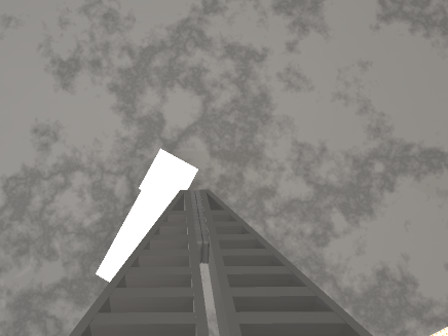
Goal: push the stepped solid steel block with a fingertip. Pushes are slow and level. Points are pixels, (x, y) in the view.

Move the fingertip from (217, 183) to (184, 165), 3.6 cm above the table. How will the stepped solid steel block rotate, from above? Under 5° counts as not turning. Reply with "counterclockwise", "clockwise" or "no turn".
counterclockwise
